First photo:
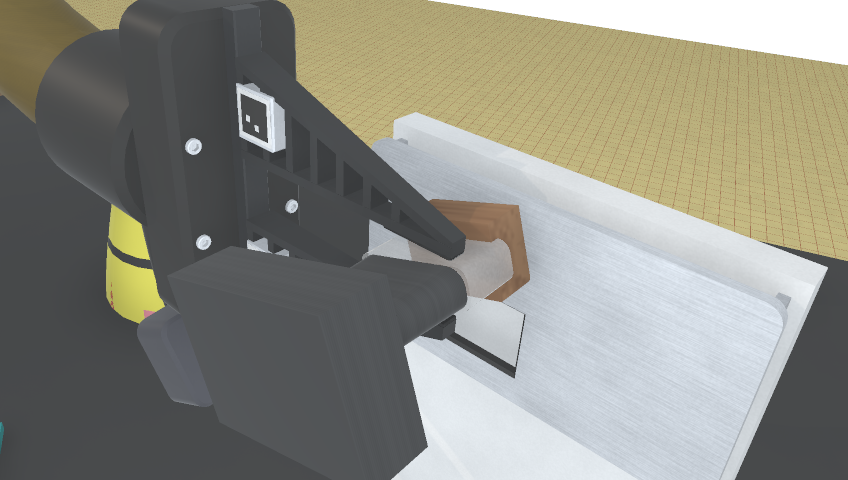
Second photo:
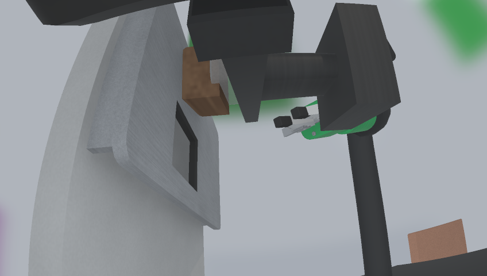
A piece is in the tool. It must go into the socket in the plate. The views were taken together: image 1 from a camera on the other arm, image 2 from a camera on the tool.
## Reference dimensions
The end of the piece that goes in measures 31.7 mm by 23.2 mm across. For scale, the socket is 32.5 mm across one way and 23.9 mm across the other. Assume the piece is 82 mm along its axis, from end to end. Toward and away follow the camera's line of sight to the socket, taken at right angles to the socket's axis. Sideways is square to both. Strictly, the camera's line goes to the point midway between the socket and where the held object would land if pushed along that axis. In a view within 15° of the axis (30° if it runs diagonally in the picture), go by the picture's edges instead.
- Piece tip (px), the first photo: [482, 236]
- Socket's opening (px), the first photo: [475, 322]
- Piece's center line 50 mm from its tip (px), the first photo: [363, 312]
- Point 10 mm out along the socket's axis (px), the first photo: [456, 337]
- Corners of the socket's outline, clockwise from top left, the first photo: [439, 271], [522, 315], [512, 375], [434, 329]
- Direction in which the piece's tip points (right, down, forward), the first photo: [0.65, -0.38, 0.65]
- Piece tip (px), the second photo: [191, 85]
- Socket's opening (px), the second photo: [187, 150]
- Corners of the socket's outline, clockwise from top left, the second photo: [177, 103], [197, 141], [196, 189], [173, 163]
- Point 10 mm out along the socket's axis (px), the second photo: [211, 148]
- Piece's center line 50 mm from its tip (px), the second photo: [299, 77]
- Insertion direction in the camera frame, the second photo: [-1.00, 0.08, 0.05]
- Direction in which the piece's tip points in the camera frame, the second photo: [-1.00, 0.06, 0.06]
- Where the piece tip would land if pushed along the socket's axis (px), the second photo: [190, 85]
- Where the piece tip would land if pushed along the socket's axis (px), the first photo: [483, 235]
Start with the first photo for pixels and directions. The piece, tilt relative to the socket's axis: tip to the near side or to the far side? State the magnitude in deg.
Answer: Near side, 1.1°
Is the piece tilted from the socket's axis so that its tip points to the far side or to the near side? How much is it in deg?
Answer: Near side, 1.1°
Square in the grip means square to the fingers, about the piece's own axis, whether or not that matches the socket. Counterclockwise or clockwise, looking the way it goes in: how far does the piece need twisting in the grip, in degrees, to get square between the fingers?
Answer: clockwise, 18.5 degrees
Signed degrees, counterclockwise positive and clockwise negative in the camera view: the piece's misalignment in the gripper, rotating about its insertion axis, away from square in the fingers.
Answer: 18.5°
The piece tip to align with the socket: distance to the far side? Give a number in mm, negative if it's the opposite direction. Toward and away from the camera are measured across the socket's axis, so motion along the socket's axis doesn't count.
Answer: +24.9
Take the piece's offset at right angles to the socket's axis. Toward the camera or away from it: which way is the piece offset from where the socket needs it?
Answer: Toward
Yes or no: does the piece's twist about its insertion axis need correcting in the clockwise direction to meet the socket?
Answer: Yes
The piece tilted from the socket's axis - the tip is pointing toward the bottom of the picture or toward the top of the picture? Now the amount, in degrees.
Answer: Up, 0.8°
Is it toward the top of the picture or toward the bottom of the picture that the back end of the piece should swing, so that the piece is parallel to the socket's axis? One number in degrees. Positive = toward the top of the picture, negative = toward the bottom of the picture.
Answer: +0.8
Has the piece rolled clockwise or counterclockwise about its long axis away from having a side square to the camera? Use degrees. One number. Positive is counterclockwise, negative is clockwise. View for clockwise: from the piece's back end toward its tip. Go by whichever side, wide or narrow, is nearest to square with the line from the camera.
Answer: -30.1
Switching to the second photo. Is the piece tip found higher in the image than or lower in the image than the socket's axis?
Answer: Higher
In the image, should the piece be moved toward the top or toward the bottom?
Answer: Bottom
